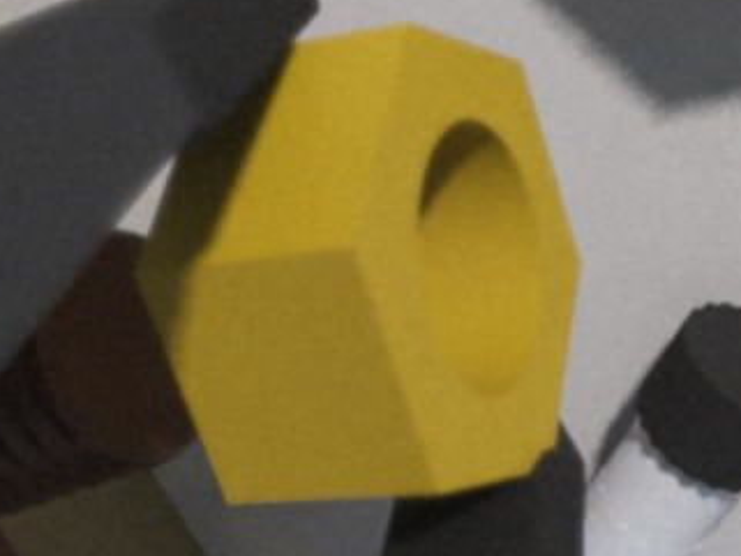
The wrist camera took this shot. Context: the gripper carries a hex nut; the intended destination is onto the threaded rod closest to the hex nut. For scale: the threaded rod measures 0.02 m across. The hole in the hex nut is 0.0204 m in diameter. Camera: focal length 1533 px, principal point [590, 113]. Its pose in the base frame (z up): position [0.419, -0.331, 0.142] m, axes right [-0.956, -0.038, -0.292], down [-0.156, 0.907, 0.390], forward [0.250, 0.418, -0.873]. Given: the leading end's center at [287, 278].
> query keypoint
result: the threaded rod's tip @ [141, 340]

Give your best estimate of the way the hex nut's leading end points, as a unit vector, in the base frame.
[0.95, 0.31, 0.00]

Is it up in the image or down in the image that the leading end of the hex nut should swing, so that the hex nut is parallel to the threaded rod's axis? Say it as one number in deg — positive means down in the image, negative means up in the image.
+13

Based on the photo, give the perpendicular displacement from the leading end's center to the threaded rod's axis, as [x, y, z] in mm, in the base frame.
[0.0, -0.1, 1.9]

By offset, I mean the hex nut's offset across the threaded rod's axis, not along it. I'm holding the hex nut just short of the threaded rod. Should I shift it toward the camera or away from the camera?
I should shift it toward the camera.

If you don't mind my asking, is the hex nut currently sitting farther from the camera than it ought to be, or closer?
farther

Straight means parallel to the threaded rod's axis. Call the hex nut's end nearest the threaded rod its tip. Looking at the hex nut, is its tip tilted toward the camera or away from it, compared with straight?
toward

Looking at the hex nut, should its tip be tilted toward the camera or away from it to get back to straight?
away
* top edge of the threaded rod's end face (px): [102, 235]
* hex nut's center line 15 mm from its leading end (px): [460, 259]
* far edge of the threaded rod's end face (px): [213, 312]
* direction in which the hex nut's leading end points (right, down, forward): [-0.92, 0.13, 0.36]
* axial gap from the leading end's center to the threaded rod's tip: 14.3 mm
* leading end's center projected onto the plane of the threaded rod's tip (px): [154, 329]
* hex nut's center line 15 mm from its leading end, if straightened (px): [441, 218]
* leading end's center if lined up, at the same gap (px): [275, 289]
